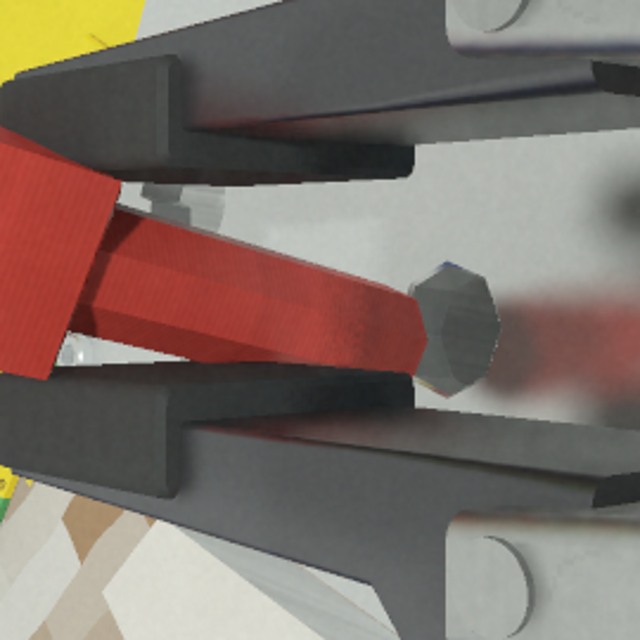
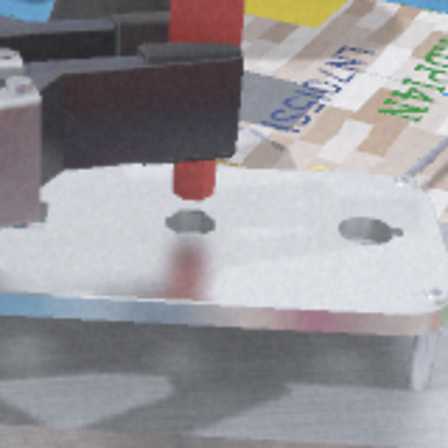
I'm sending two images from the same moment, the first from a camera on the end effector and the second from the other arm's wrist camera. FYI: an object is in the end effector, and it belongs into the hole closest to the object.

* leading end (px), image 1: (380, 342)
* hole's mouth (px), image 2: (190, 222)
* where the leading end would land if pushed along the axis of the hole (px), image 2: (190, 218)
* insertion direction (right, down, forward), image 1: [0.76, 0.10, 0.64]
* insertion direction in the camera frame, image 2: [-0.01, 0.81, 0.59]
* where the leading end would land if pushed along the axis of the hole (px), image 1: (441, 347)
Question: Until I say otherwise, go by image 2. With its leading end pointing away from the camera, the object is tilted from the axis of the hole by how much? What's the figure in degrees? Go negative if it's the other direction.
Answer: +7
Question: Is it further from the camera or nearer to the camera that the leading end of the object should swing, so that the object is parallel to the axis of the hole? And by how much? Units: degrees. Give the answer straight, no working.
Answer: nearer, 7°
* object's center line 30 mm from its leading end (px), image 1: (104, 268)
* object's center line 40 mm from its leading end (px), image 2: (205, 17)
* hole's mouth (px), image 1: (447, 329)
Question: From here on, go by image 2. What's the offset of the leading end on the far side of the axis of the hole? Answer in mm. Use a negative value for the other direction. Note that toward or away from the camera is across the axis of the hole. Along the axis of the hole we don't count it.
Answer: +2
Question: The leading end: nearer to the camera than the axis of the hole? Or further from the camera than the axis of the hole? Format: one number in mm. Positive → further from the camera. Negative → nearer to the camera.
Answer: +2
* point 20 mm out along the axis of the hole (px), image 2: (196, 138)
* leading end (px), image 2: (193, 187)
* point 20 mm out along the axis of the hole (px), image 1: (275, 314)
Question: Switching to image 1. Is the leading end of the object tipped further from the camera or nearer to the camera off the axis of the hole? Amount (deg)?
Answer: further, 2°
